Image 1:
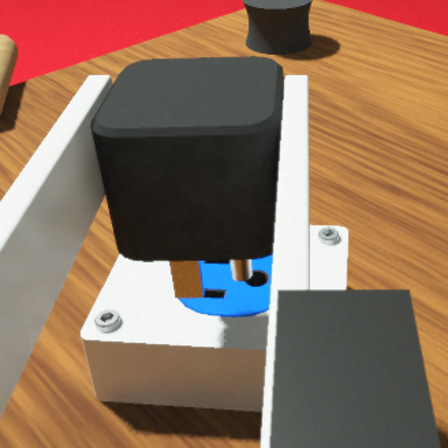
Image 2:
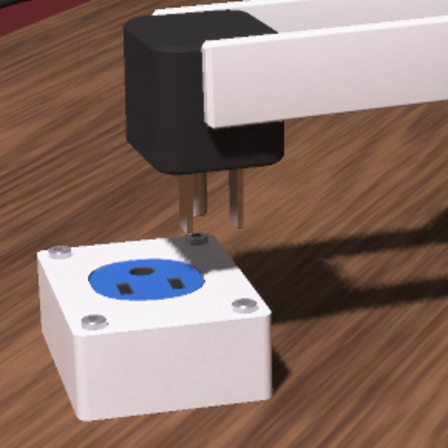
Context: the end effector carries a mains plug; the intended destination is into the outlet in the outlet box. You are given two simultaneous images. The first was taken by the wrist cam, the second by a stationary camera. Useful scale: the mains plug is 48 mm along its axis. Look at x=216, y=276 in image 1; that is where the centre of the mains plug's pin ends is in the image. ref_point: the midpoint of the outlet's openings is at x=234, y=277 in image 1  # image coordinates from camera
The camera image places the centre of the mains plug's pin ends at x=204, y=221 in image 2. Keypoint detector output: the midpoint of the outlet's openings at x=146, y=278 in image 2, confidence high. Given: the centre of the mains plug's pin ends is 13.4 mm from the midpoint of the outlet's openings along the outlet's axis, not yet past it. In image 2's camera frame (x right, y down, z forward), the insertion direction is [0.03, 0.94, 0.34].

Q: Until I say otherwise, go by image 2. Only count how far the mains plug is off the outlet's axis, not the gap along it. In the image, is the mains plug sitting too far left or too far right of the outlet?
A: Right

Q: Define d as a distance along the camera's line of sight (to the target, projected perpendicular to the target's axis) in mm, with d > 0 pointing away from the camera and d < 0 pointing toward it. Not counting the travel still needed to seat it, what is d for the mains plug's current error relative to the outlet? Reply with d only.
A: 2.5

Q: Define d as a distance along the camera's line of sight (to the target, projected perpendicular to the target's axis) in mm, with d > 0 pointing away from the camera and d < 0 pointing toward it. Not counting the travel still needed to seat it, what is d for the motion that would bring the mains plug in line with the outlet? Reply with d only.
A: -2.5

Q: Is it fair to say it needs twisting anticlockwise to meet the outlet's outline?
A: No

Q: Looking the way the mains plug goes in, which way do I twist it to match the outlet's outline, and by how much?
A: Clockwise, 5°
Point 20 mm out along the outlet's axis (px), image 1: x=229, y=214
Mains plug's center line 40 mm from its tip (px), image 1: x=197, y=125
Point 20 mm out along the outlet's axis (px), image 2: x=143, y=200
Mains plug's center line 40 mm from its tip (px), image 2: x=202, y=61
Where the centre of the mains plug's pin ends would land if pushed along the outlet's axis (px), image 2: x=206, y=273
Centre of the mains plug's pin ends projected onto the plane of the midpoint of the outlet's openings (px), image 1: x=220, y=319
